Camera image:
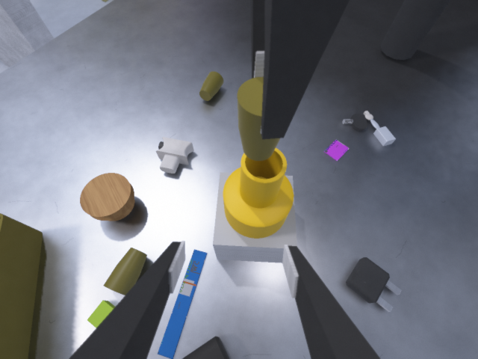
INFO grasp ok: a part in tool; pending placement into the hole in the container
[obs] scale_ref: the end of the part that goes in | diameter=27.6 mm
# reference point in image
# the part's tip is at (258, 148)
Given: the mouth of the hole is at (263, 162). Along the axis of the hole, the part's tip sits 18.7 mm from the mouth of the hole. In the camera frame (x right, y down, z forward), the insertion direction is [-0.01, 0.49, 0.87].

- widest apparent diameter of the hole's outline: 38 px
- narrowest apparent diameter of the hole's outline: 31 px
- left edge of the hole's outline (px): (245, 159)
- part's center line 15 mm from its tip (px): (260, 133)
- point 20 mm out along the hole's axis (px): (267, 146)
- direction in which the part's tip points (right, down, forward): [-0.01, 0.49, 0.87]
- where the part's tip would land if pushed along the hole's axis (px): (256, 163)
